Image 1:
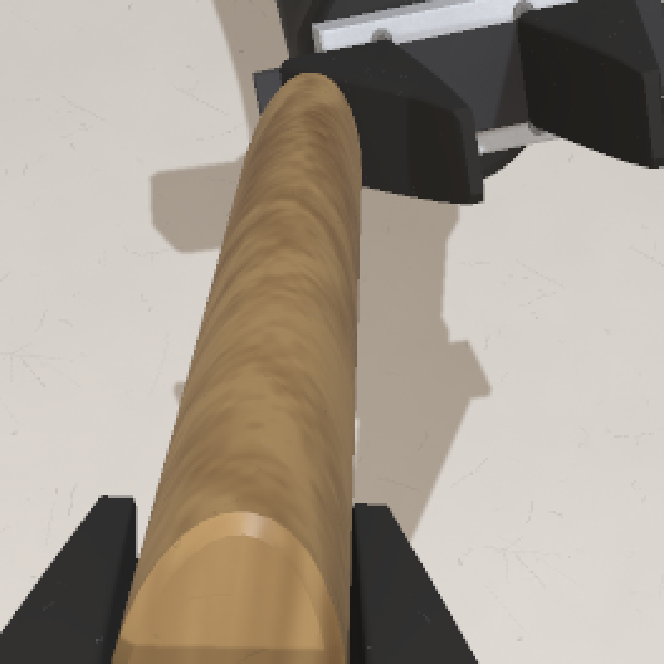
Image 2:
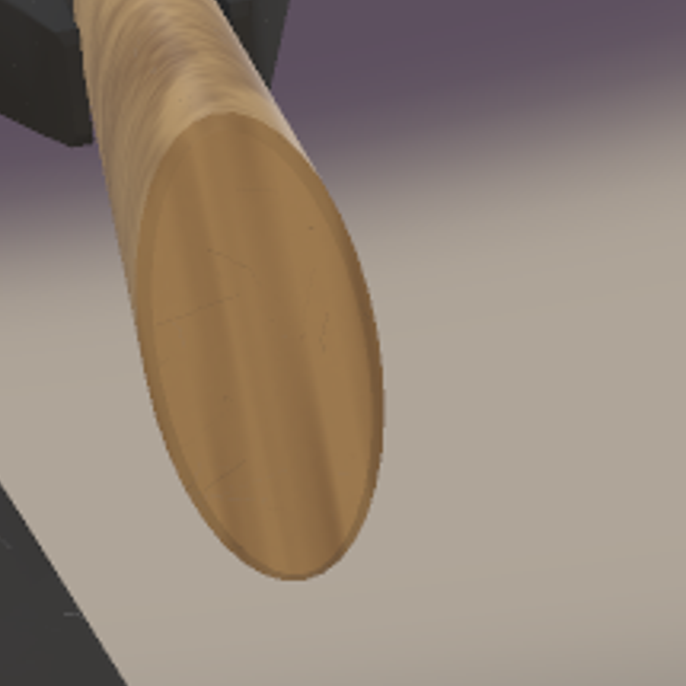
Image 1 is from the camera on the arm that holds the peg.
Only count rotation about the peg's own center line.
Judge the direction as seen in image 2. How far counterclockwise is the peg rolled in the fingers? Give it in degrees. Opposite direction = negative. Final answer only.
4.7
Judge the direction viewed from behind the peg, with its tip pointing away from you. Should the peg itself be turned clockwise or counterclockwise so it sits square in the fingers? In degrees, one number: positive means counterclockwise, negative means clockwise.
4.7
